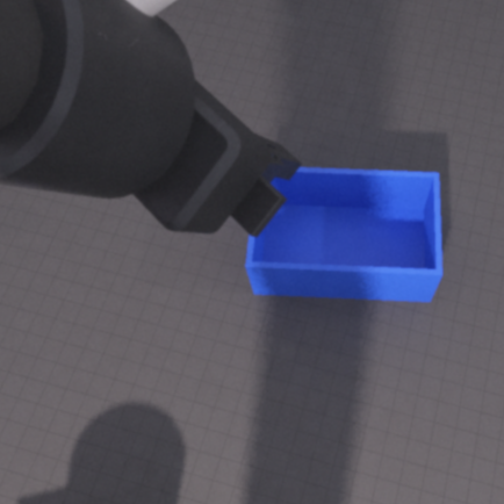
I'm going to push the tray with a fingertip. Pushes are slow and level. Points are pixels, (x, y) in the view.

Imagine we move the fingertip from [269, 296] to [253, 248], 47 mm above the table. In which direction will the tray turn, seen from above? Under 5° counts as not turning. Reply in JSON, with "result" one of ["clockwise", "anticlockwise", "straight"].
{"result": "clockwise"}

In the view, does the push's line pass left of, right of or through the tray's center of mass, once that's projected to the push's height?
Left of it

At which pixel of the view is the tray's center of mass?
[344, 238]

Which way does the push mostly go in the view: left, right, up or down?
up
